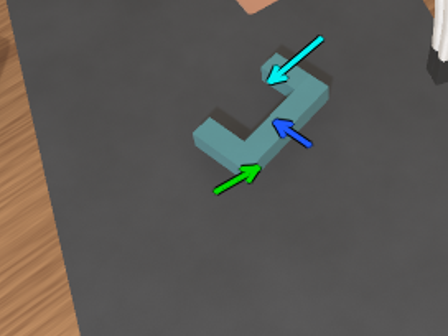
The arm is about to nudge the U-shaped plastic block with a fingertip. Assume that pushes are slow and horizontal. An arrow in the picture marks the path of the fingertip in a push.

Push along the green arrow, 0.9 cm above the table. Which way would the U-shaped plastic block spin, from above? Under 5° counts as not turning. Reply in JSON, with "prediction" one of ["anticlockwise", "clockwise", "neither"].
{"prediction": "anticlockwise"}
